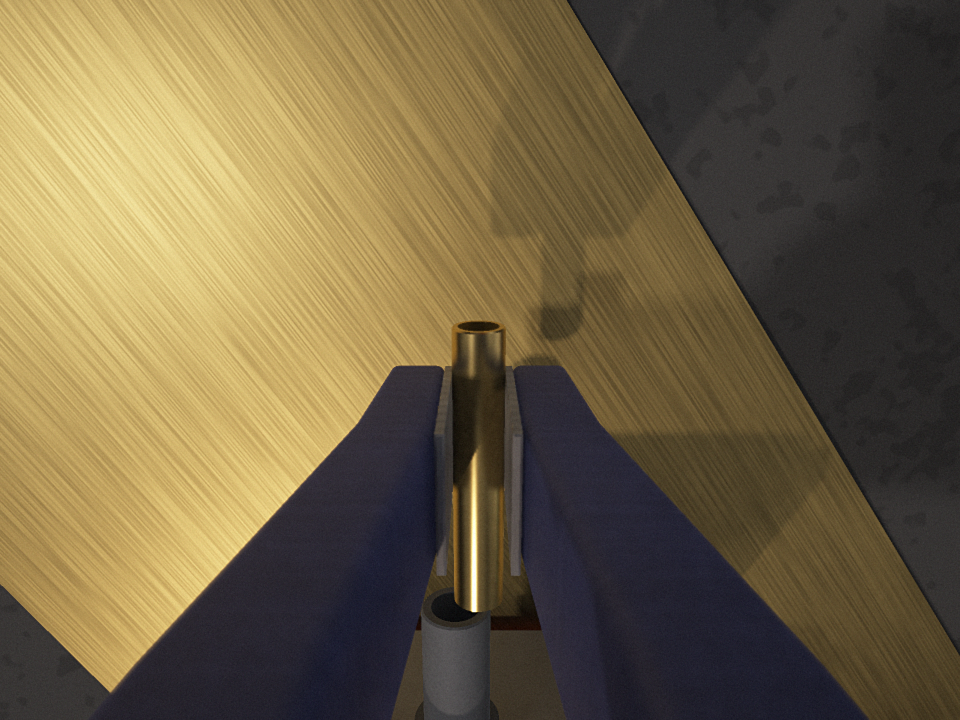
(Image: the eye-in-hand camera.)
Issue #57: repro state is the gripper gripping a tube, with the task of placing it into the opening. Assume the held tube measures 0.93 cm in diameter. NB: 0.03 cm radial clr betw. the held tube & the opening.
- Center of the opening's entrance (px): (455, 606)
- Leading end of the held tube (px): (478, 596)
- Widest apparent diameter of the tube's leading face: 49 px
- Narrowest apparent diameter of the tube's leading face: 30 px
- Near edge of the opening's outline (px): (455, 622)
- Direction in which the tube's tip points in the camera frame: [0.00, 0.96, 0.27]
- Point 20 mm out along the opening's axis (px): (454, 517)
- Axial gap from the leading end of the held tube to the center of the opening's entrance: 7 mm
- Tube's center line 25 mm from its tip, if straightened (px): (478, 476)
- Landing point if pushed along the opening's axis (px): (478, 627)
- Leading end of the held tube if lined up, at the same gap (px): (455, 576)
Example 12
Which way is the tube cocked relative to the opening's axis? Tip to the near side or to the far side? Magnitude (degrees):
0°
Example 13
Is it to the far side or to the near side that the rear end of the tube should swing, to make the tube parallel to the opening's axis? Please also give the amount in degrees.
0°
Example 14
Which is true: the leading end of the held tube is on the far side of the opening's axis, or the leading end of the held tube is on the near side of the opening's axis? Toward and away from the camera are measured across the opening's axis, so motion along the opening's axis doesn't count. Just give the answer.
Near side
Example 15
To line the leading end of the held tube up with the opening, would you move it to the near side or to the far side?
Far side
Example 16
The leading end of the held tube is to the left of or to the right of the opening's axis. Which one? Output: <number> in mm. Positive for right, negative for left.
+5
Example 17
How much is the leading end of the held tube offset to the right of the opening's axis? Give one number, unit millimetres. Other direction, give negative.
+5
